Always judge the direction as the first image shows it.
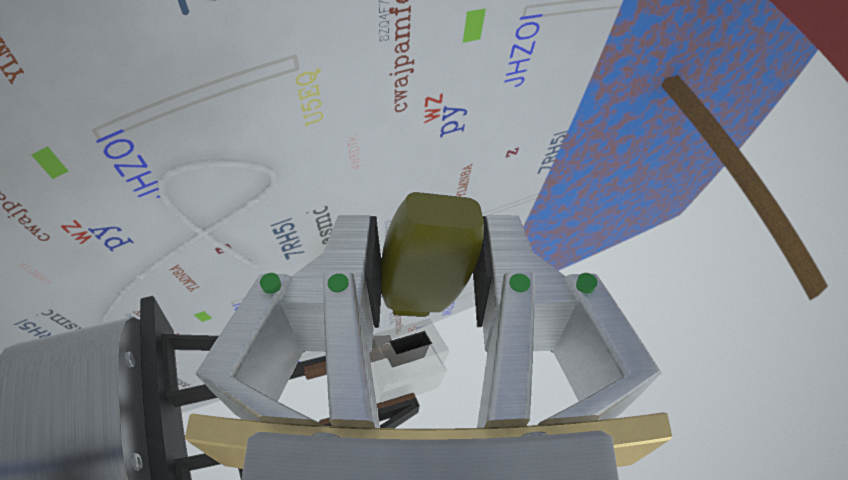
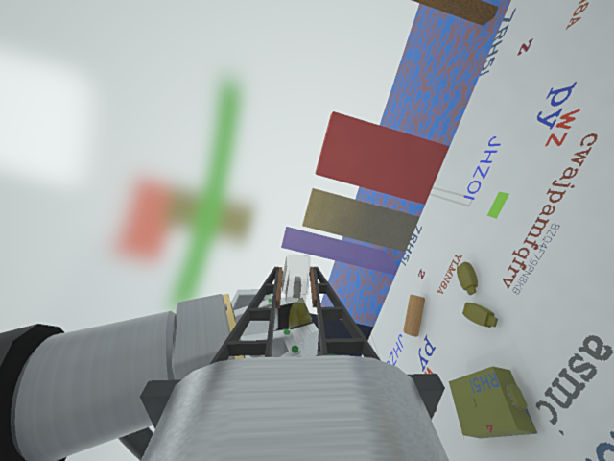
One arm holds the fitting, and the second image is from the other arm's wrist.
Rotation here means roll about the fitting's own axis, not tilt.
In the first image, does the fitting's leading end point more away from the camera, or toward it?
Away
